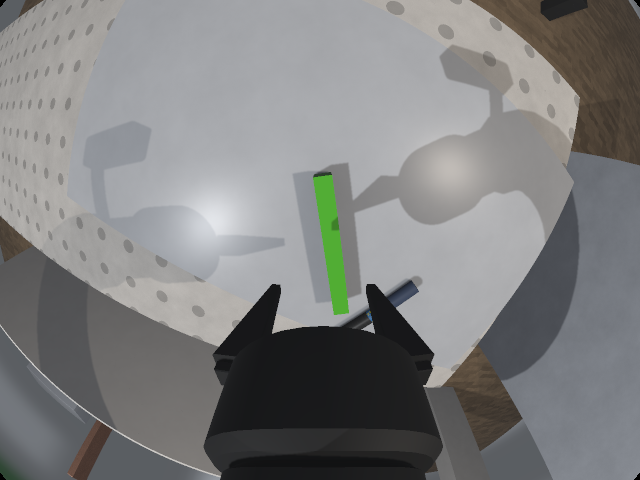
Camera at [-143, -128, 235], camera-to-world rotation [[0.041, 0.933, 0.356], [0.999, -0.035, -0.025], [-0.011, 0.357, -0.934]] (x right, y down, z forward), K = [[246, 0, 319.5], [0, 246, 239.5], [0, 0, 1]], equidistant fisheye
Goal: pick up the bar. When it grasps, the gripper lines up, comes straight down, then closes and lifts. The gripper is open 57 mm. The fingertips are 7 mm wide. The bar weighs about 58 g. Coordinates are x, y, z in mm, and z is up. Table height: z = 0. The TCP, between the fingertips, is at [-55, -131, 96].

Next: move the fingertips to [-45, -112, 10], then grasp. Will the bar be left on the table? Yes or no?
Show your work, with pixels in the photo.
Open fingertips: [313, 250] and [370, 249]
Their height above the table: 10 mm
Way in: clear.
The fingers overlap it by 18 mm from their tips.
Width at the pads: 17 mm
Once gripped, the pads press on it about 5° from head-on.
Weight: about 58 g
Center of mass: [332, 247], 4 mm horizontally from the middle of where it's gripped
The pads can hold that.
Answer: No

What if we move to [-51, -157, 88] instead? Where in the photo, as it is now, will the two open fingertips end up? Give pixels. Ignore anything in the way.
[248, 286] and [327, 288]

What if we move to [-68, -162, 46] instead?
[252, 244] and [319, 244]

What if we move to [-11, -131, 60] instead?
[292, 308] and [356, 308]

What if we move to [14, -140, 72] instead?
[284, 338] and [347, 338]
